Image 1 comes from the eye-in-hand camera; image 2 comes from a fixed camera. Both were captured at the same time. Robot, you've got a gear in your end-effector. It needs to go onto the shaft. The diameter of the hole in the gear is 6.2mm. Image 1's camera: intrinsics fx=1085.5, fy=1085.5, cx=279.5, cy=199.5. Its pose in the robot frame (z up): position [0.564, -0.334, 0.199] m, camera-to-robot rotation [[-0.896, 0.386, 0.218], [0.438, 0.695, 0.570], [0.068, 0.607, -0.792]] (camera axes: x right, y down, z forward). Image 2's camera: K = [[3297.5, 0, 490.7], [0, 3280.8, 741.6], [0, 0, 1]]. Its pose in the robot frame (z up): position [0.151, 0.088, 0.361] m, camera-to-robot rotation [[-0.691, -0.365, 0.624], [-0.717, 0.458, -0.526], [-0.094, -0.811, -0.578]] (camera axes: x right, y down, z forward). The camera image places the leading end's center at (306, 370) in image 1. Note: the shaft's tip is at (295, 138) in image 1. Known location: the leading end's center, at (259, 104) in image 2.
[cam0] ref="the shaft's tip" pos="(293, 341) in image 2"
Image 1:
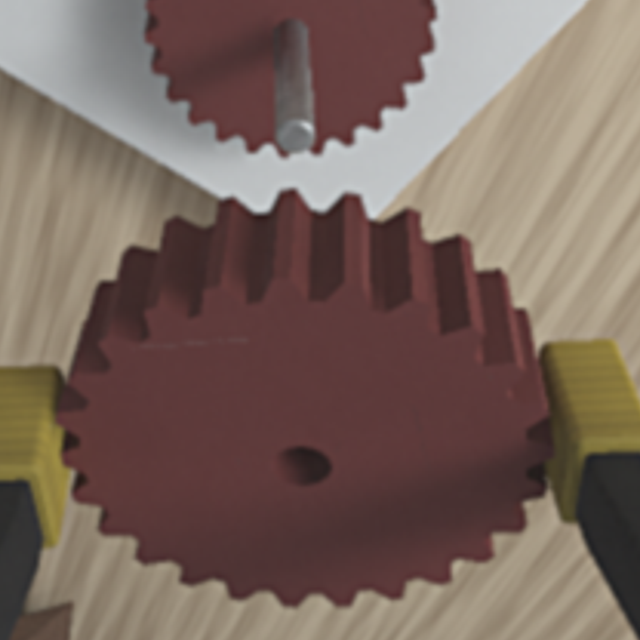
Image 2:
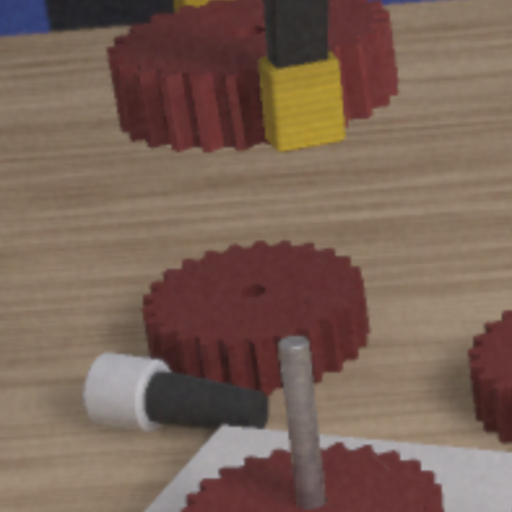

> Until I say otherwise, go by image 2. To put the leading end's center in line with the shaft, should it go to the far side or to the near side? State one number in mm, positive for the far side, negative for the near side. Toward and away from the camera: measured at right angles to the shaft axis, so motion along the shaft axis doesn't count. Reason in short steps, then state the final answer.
Image 2: leading end at (259, 104), shaft at (293, 341)
Image 1: leading end at (306, 370), shaft at (295, 138)
Let g be the gap along the axis, d the offset away from image 2's camera, and s the offset to the right in image 2
s ≈ -1.3 mm
In image 2 it looks 43.2 mm out along the axis: 0.91 g + 0.41 d = 43.2
In image 1 it looks 0.1 mm across the axis (right is positive): -0.97 d + 0.25 s = 0.1
Solving: g = 47.7 mm, d = -0.4 mm
Final answer: +0.4
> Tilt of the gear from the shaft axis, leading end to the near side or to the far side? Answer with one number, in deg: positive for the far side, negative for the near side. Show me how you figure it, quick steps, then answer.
If it were straight, the gear would be seen about 70° from end-on
It's seen about 73° from end-on
Its tail end leans 73 - 70 = 3° to the far side, so its leading end points to the near side
Final answer: -3
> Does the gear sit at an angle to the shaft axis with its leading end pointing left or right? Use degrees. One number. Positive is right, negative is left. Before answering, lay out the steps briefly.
Leading end at (259, 104)
10 mm back along its center line: (251, 51)
If it were straight, that would be at (253, 51)
The difference has a component of 2.5 px left
At about 5.57 px/mm, that's 2.5 / 5.57 = 0.4 mm
Its tail end leans asin(0.4 / 10) = 2° that way, so its leading end points right
Final answer: +2
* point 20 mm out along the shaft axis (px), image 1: (298, 217)
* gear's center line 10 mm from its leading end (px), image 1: (303, 438)
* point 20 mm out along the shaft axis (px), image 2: (282, 243)
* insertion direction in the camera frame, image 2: [0.07, 0.85, 0.52]
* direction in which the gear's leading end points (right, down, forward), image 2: [0.12, 0.87, 0.48]
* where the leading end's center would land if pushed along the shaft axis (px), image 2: (286, 343)
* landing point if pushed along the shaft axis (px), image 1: (296, 146)
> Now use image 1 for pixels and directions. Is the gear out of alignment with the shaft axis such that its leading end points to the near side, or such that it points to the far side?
near side
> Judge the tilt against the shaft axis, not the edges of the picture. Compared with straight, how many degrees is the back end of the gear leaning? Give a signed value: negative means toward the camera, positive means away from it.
+2°
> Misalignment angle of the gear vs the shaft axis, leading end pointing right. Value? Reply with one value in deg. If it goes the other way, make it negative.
+4
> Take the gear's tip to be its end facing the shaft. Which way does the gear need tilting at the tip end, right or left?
Left
